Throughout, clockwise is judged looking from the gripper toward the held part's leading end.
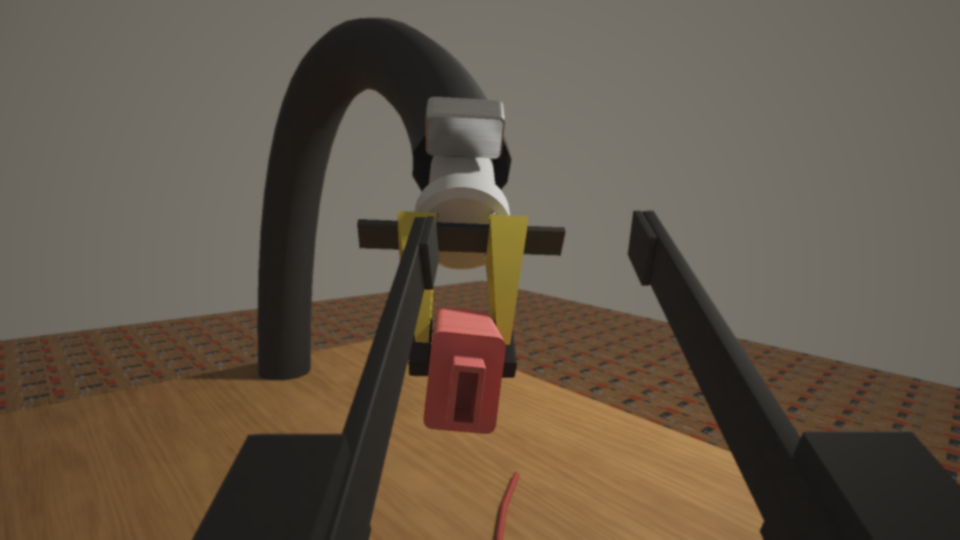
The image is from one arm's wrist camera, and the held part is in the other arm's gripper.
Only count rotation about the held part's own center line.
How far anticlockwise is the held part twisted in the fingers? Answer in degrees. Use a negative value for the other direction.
5
